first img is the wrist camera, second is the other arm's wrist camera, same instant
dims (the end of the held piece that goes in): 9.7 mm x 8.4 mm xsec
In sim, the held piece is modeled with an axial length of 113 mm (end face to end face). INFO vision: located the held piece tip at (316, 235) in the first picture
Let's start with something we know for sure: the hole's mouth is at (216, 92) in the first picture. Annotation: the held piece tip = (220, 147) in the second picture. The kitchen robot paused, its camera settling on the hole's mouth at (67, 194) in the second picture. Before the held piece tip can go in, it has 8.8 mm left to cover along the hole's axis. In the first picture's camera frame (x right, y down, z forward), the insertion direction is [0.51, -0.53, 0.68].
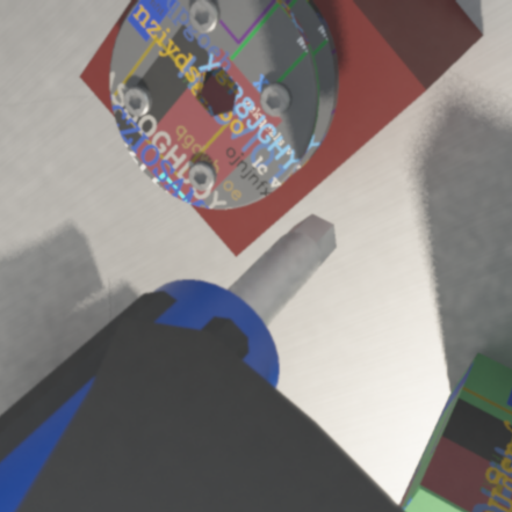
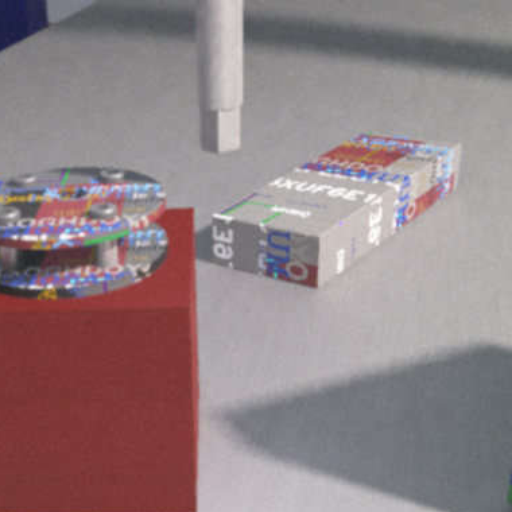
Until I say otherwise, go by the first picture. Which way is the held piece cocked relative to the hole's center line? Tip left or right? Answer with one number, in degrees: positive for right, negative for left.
1
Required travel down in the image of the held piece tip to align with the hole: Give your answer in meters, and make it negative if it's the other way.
-0.0217
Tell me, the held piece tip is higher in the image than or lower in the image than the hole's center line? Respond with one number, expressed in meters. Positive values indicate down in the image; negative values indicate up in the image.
0.0217
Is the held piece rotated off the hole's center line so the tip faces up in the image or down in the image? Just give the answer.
Up
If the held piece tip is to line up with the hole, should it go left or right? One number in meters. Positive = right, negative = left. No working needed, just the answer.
-0.0281
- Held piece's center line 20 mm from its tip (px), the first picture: (276, 277)
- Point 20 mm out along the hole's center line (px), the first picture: (170, 118)
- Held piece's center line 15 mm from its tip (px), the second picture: (219, 80)
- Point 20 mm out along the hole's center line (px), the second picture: (58, 108)
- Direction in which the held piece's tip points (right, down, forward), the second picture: [0.09, 0.85, 0.52]
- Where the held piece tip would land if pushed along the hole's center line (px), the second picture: (221, 185)
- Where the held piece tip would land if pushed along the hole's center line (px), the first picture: (331, 219)
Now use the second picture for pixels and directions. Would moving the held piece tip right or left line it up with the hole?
Left
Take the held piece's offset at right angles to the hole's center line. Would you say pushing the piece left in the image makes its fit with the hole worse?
No
